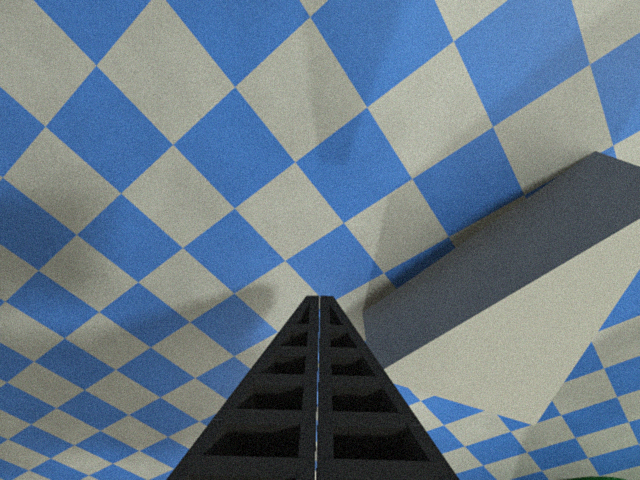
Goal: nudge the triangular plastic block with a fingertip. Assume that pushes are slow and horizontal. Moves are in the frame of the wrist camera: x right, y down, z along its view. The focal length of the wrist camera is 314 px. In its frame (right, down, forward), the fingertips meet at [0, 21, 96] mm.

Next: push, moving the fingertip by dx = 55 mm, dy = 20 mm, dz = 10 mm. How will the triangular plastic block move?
It slides, and turns counterclockwise by about 35° (seen from above).

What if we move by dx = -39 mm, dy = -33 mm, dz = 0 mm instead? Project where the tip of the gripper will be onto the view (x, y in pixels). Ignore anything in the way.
[190, 198]
